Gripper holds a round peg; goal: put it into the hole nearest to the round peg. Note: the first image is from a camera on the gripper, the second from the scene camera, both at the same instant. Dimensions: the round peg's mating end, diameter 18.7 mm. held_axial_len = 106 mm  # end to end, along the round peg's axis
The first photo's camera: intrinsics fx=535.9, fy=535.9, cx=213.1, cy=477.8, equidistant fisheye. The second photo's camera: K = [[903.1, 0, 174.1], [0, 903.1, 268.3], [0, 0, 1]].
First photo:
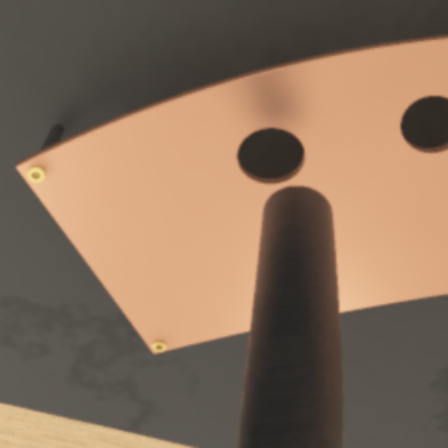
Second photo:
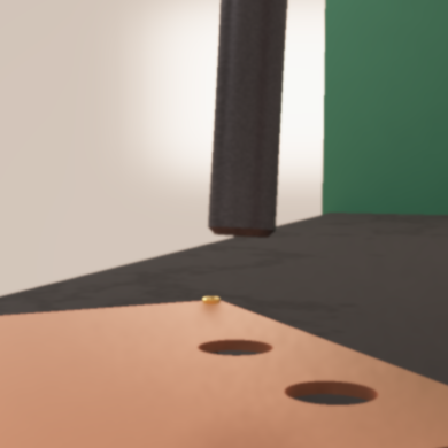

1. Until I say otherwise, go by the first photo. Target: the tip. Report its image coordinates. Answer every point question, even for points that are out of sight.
(298, 211)
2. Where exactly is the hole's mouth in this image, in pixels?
(271, 156)
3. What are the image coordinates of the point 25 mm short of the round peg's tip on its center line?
(297, 265)
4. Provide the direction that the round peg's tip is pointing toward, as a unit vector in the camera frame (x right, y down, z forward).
[0.12, -0.86, 0.49]
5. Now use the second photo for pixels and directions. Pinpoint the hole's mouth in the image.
(235, 347)
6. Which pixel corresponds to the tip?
(241, 236)
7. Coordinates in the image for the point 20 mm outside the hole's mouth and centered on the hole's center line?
(235, 277)
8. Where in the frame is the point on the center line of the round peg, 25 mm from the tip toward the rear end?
(246, 144)
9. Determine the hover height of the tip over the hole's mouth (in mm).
32.2
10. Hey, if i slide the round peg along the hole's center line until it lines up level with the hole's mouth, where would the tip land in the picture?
(240, 351)
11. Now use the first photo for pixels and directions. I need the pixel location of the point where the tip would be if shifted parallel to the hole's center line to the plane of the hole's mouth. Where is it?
(287, 154)
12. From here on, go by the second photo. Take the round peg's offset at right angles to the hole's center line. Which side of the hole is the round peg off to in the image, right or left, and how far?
Right, 1.6 mm
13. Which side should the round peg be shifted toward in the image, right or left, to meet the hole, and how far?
Left, 1.6 mm
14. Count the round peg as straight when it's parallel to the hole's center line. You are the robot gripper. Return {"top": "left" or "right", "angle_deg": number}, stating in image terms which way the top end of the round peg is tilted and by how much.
{"top": "right", "angle_deg": 3}
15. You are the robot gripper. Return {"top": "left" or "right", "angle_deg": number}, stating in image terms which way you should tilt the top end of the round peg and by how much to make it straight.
{"top": "left", "angle_deg": 3}
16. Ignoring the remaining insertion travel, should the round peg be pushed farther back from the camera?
Yes.
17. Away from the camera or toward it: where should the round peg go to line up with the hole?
Away from it
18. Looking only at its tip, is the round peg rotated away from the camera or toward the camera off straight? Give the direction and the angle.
Toward the camera, 7°
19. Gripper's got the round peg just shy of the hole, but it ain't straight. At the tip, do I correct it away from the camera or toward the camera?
Away
